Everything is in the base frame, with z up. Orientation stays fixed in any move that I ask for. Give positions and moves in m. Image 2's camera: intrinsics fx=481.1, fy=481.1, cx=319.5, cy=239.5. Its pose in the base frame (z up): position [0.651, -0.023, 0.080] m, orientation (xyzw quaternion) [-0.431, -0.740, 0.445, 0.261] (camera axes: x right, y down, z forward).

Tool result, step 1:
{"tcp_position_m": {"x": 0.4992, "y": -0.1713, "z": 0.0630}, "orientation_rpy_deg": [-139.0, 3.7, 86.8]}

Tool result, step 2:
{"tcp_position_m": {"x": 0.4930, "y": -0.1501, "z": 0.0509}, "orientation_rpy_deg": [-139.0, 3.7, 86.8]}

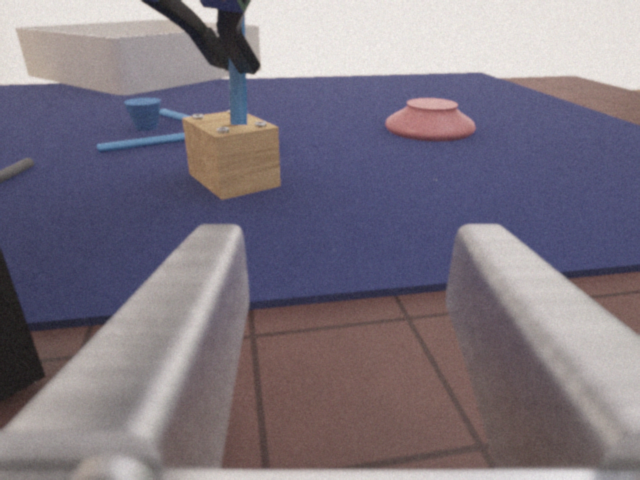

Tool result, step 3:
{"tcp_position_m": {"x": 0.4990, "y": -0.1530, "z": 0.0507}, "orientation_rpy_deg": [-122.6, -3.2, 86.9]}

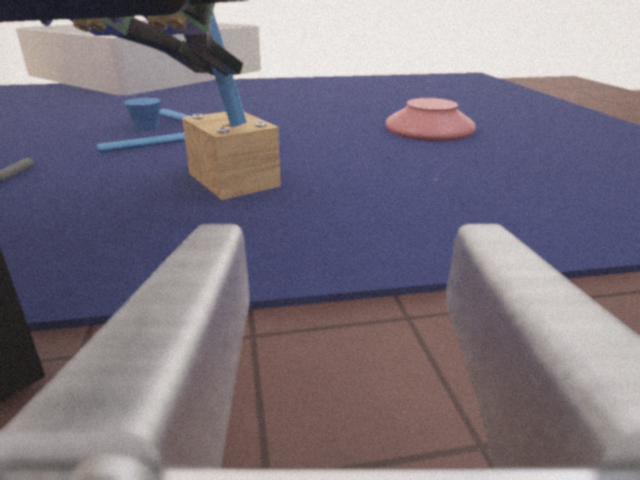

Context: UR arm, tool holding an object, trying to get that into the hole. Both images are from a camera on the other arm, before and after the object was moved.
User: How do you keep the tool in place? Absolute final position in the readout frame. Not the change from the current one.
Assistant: {"x": 0.4990, "y": -0.1530, "z": 0.0507}
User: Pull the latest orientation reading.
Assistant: [-122.6, -3.2, 86.9]
